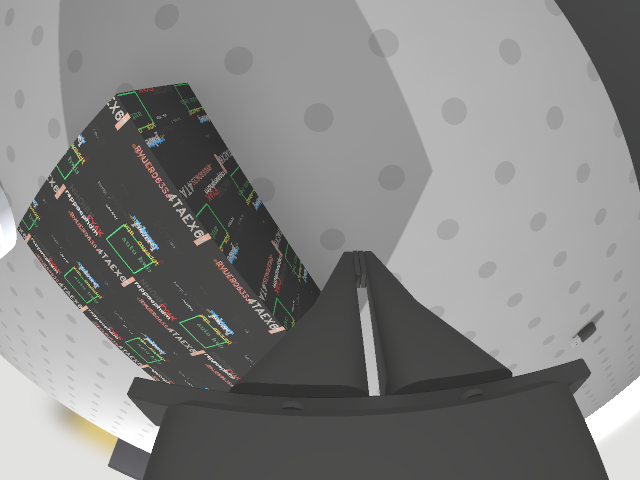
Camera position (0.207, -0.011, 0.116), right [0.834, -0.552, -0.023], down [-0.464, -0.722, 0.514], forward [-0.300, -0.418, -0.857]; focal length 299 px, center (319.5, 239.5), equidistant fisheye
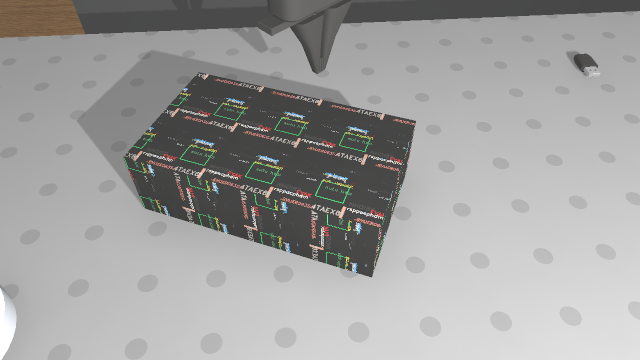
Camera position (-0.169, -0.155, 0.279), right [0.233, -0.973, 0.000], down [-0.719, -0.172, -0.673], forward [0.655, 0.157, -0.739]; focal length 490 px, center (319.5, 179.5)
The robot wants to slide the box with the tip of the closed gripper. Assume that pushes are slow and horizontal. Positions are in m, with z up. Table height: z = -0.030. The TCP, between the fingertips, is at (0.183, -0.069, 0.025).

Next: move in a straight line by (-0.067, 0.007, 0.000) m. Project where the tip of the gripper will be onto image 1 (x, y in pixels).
(219, 312)

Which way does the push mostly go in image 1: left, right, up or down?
left

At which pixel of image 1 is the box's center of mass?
(192, 294)

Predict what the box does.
It slides along with almost no turn.
